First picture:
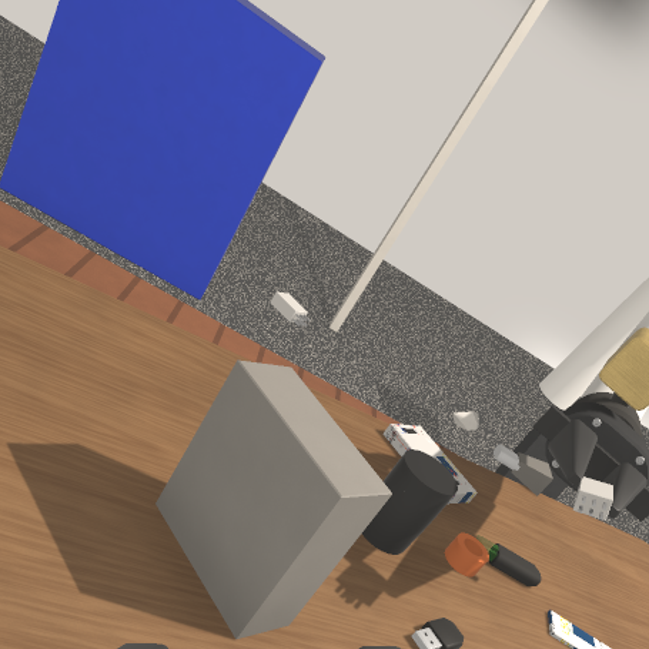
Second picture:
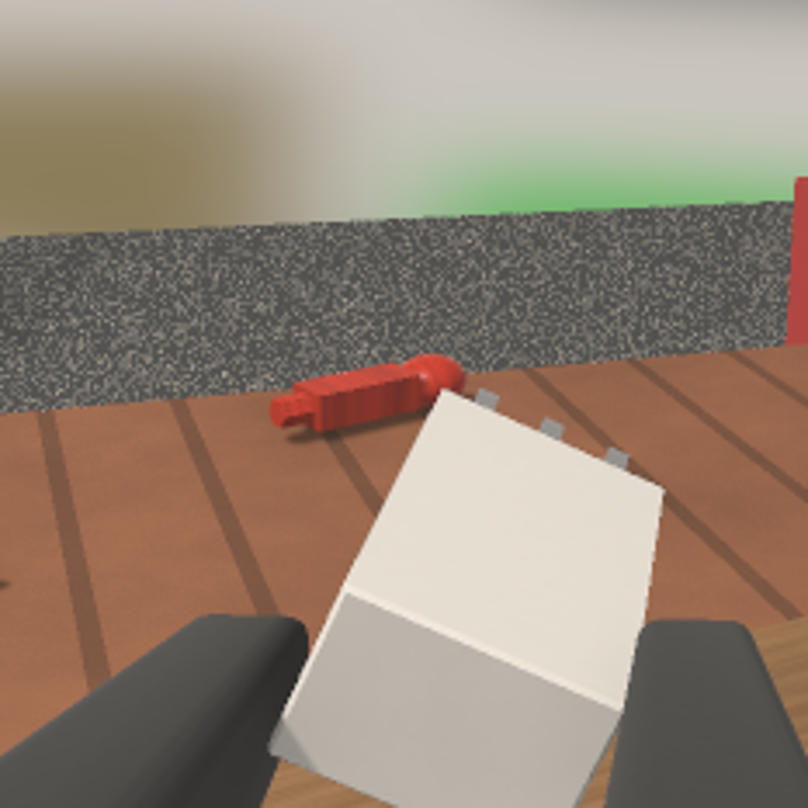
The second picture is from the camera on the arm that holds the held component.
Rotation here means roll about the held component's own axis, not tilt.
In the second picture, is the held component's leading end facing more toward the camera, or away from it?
away

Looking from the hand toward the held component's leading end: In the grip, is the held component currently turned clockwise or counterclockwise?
clockwise
